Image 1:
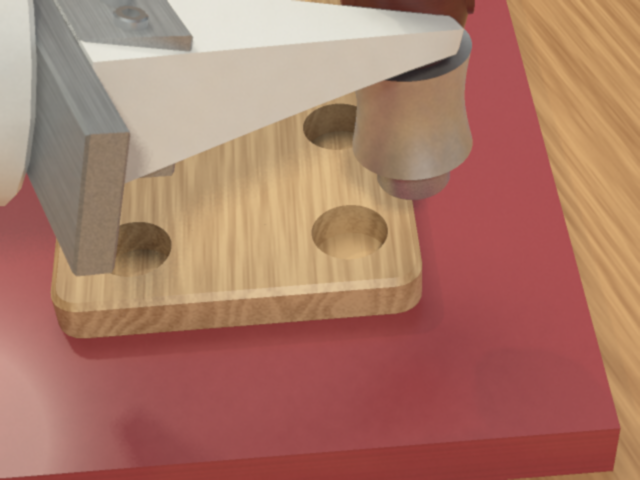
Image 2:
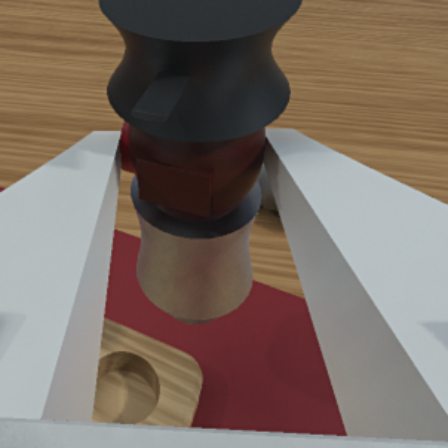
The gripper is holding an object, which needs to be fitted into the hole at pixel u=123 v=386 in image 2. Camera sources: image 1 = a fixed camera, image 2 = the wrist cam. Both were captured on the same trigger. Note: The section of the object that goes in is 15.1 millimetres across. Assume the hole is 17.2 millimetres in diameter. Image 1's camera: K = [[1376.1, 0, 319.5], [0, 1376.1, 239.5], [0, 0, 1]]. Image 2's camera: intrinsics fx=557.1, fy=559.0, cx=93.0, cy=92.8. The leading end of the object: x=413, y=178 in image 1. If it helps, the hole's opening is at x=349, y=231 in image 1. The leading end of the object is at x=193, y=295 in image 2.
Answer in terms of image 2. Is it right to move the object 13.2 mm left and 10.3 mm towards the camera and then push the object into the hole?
No. Swing the object's back end 5° right, pivoting on its tip. Then make that move, and push it straight in.
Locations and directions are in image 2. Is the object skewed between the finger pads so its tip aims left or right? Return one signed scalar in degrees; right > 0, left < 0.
0
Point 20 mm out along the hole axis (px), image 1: x=346, y=165
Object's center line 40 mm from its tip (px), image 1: x=406, y=9
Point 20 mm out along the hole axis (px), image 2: x=126, y=338
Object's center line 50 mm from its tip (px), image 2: x=195, y=111
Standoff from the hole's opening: 24.3 mm
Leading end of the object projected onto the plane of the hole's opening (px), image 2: x=183, y=355
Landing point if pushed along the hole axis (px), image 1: x=413, y=259
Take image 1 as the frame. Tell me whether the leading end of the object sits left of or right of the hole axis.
Right
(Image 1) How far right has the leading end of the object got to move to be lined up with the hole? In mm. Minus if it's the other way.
-14.0
